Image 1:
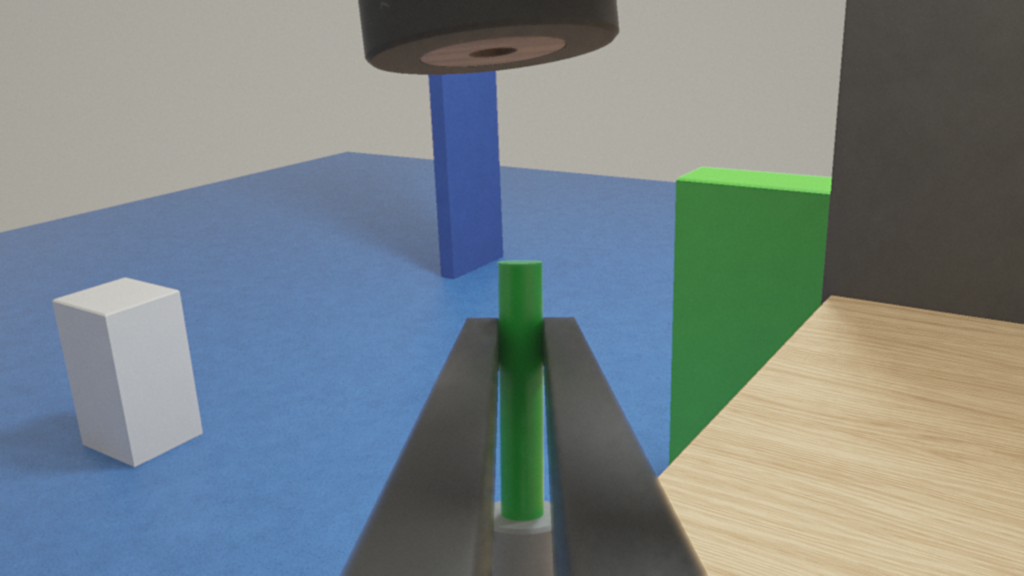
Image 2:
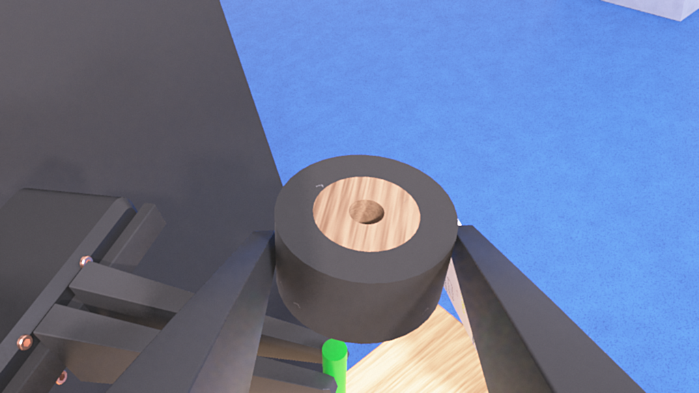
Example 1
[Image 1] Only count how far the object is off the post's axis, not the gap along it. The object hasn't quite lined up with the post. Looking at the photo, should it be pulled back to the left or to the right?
It should be pulled back to the right.
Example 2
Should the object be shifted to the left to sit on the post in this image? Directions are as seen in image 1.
No
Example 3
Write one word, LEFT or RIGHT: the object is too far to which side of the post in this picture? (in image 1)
LEFT
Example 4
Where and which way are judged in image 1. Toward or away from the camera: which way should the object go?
Toward the camera
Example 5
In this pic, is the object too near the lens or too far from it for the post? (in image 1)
Too far
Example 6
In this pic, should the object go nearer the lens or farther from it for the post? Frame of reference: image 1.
Nearer
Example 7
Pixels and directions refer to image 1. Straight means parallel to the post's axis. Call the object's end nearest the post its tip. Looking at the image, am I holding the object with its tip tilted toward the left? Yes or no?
No
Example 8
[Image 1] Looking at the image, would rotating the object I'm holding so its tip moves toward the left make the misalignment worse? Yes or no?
No
